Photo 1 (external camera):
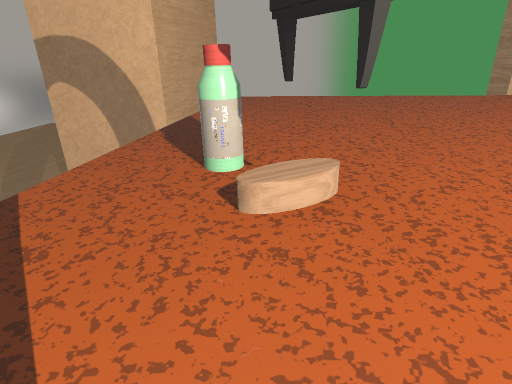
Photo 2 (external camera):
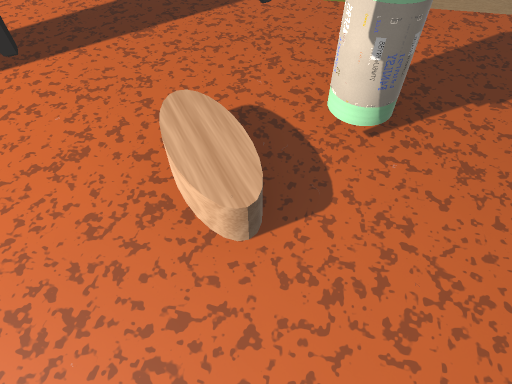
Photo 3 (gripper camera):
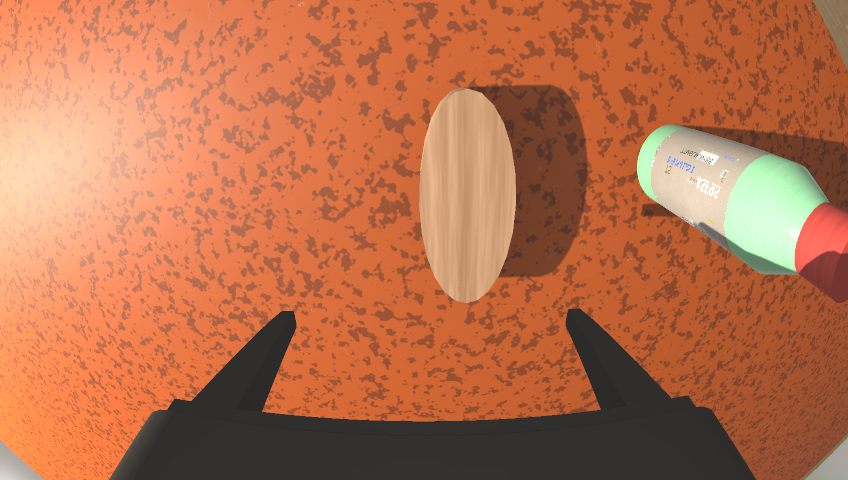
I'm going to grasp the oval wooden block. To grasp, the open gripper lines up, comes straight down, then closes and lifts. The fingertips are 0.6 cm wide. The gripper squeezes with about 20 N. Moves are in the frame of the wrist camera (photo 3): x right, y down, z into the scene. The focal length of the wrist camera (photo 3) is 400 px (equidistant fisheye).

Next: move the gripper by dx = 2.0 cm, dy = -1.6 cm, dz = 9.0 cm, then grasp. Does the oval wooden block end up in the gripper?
Yes

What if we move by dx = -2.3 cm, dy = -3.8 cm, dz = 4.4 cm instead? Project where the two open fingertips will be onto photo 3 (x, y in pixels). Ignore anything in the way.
(276, 207) and (475, 203)

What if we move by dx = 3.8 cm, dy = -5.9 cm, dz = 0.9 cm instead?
(418, 131) and (651, 140)

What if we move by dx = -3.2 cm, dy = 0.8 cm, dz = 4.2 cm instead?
(255, 314) and (452, 318)

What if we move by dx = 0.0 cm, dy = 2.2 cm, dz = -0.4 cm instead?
(295, 390) and (566, 388)

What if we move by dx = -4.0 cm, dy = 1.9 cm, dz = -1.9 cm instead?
(162, 382) and (437, 405)

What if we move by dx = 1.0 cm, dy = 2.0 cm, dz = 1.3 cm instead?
(338, 369) and (578, 364)

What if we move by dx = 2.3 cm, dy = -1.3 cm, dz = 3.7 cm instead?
(381, 267) and (588, 264)

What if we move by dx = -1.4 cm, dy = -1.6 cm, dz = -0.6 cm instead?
(244, 266) and (530, 265)
